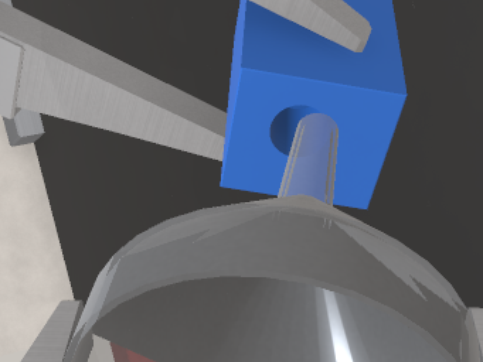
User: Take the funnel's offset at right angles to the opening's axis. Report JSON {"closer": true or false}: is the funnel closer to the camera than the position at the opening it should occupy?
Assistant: {"closer": true}

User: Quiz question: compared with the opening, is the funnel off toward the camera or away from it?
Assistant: Toward it

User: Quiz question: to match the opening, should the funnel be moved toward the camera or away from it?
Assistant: Away from it

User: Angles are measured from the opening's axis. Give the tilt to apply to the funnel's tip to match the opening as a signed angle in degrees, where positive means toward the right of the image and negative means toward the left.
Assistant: -7°

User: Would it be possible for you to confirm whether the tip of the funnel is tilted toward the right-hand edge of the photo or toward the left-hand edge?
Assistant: It is tilted toward the right-hand edge.

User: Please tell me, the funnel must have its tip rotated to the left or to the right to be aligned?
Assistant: To the left.

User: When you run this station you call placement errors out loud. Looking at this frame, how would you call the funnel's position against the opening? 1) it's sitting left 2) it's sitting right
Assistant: 2

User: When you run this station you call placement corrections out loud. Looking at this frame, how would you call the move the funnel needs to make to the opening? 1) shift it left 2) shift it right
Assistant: 1

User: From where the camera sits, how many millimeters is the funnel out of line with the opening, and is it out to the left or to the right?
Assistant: 3.0 mm, to the right
